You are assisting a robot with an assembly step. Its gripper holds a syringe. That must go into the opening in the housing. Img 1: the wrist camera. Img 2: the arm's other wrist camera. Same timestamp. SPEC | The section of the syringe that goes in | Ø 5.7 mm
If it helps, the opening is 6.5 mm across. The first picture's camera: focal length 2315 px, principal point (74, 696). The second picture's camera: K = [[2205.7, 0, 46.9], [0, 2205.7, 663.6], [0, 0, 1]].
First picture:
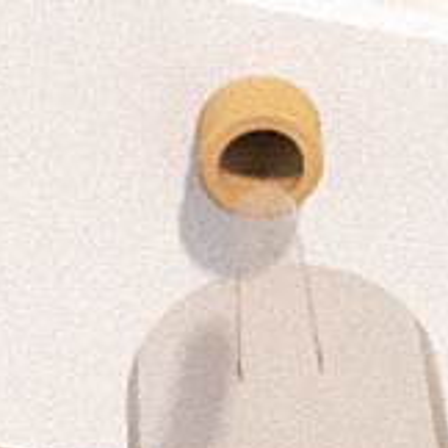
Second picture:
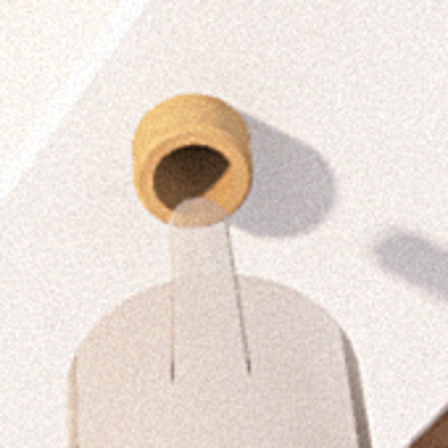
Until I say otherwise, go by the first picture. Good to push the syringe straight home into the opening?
Yes. It's lined up and straight, so slide it straight in.
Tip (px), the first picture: (265, 212)
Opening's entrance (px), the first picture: (261, 167)
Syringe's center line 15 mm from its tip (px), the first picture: (276, 335)
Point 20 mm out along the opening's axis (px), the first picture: (276, 325)
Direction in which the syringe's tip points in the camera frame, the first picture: [0.01, -0.70, 0.71]
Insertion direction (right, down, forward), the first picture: [0.01, -0.70, 0.71]
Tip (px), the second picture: (198, 223)
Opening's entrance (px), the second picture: (193, 180)
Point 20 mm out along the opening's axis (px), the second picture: (205, 331)
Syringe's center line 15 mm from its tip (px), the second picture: (208, 339)
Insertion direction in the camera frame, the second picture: [0.00, -0.70, 0.71]
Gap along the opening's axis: 5.9 mm
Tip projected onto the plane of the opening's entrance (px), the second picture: (195, 180)
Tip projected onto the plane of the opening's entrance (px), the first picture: (260, 168)

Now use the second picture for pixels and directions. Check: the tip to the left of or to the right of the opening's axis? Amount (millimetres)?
Right, 0.1 mm
